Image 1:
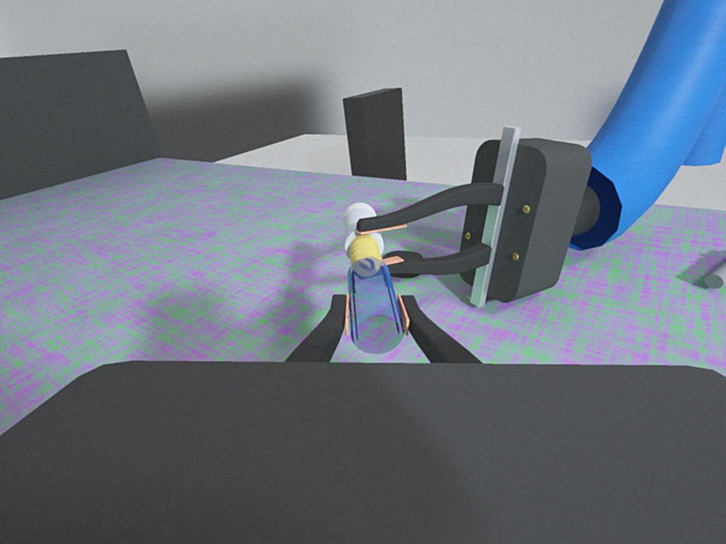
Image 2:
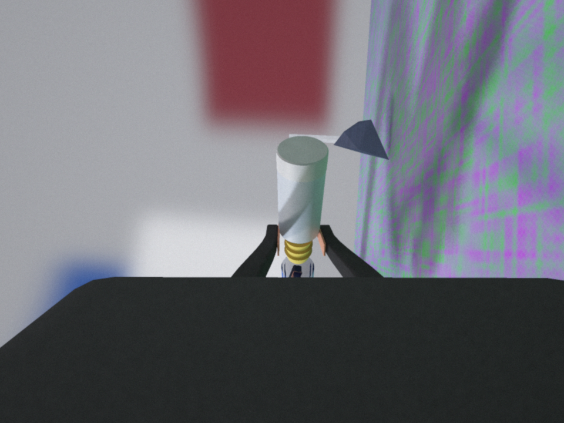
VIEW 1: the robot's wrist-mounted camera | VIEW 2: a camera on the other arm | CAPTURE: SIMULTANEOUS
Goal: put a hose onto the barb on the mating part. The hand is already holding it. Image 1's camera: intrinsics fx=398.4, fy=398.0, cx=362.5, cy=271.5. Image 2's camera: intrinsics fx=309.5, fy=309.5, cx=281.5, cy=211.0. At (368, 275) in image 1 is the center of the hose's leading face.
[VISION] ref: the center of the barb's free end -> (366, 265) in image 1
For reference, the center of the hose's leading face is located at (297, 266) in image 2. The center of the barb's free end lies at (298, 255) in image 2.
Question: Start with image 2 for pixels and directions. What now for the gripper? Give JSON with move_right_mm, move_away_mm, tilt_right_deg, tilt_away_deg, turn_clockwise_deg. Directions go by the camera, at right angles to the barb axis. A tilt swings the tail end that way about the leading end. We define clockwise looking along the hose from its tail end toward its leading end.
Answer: {"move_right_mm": -0.1, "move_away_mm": 0.0, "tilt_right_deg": -1, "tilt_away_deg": 0, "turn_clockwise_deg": 0}
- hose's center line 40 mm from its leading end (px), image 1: (375, 320)
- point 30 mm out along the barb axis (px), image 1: (371, 293)
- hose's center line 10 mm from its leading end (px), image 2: (297, 275)
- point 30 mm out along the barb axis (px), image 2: (296, 282)
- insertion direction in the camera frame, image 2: [-0.01, -0.71, -0.70]
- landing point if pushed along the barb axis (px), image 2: (298, 255)
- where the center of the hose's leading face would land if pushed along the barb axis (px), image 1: (366, 265)
